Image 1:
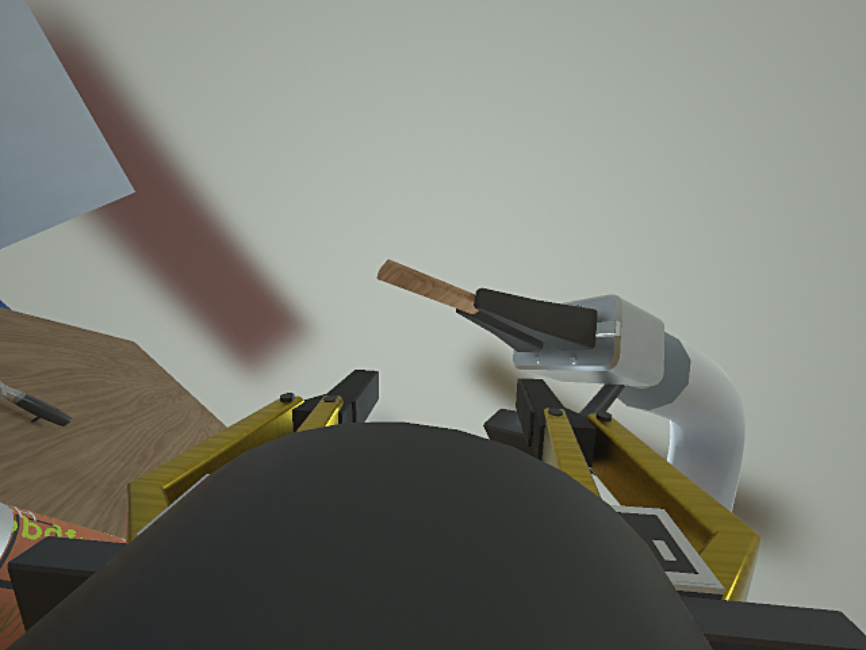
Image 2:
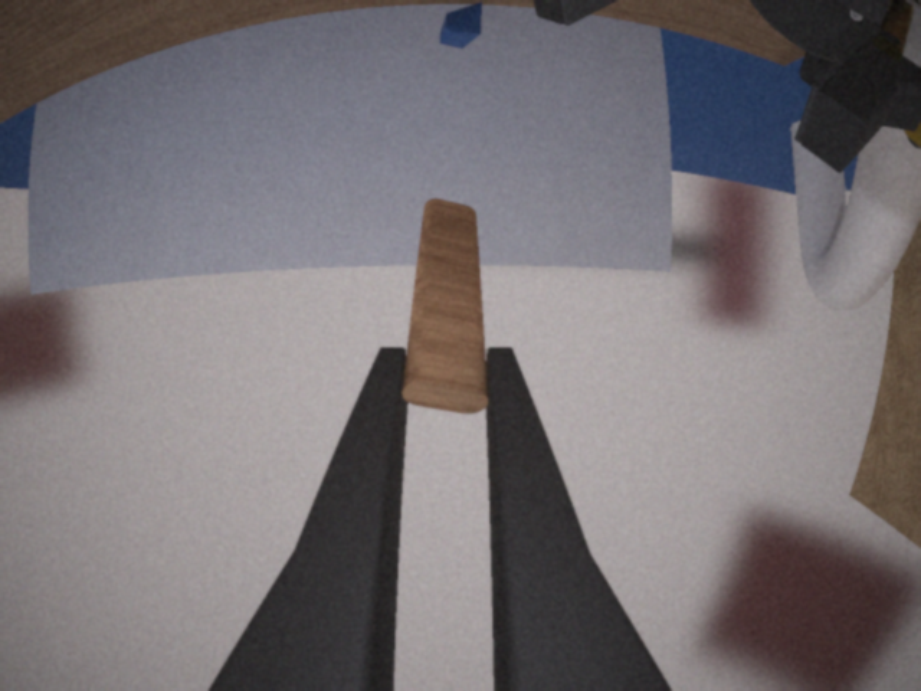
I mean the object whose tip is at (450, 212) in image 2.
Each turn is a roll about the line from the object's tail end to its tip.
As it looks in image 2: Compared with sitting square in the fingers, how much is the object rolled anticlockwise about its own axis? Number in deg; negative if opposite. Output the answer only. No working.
-16
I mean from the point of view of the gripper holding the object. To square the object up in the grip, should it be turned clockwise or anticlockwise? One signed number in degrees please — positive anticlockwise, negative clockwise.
+16
